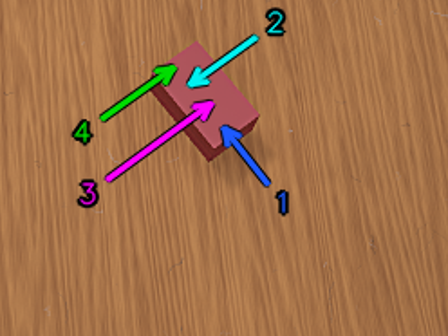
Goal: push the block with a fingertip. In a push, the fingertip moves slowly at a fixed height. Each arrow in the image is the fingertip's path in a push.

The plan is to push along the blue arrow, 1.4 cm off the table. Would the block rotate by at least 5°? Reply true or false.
false
